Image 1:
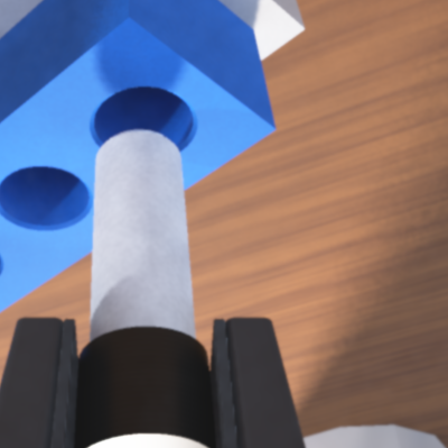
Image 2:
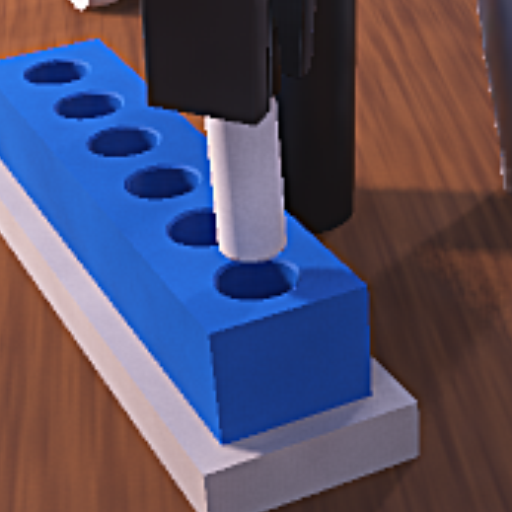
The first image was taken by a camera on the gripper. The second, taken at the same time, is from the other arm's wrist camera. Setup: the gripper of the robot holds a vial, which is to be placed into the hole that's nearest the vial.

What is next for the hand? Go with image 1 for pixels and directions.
It's lined up and straight, so push it straight in.
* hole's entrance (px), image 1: (143, 126)
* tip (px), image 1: (138, 156)
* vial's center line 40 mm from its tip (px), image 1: (144, 424)
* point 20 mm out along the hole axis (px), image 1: (147, 230)
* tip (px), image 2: (253, 248)
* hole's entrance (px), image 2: (256, 277)
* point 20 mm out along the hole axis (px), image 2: (247, 184)
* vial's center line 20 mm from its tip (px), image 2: (244, 152)
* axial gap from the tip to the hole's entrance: 0.006 m
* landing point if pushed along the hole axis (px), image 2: (255, 274)
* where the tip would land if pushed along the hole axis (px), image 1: (137, 128)

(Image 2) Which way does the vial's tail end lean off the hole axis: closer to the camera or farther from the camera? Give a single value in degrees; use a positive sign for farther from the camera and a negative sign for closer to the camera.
0
